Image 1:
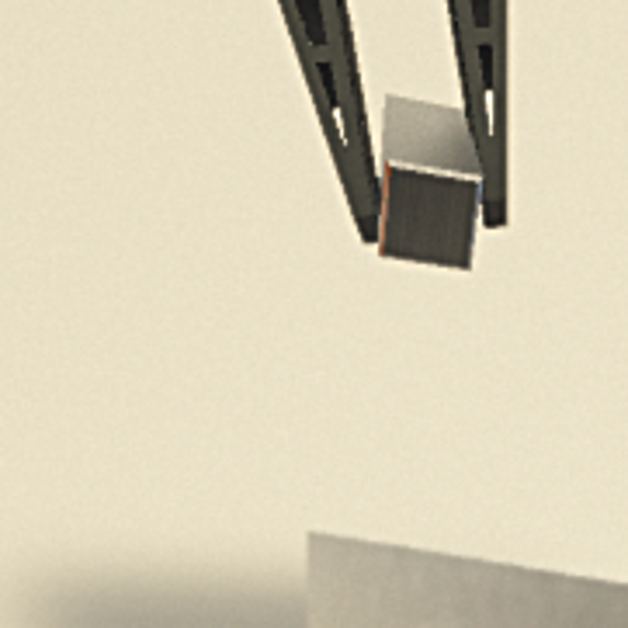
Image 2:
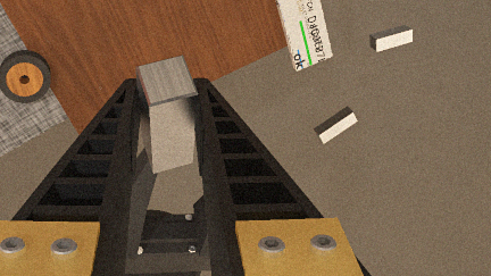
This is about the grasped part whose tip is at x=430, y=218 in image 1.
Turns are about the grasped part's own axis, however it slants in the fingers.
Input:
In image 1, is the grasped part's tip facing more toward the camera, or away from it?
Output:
toward
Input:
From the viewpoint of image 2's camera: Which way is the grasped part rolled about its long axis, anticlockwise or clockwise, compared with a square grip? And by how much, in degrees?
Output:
17° anticlockwise
